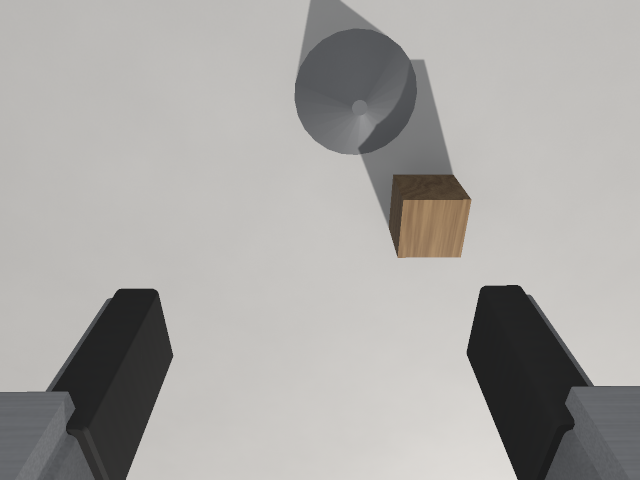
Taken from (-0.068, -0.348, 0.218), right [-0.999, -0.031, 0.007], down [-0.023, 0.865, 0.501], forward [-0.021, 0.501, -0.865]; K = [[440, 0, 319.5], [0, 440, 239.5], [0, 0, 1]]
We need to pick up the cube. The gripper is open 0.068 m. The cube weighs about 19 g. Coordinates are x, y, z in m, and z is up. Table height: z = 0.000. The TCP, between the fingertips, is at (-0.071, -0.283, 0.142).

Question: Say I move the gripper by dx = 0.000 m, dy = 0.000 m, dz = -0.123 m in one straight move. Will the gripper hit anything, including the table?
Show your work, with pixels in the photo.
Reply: Path of the gripper's tip: (319, 323) to (318, 147)
Height above the table: 0.142 m to 0.020 m
Nothing is in the way.
Answer: No
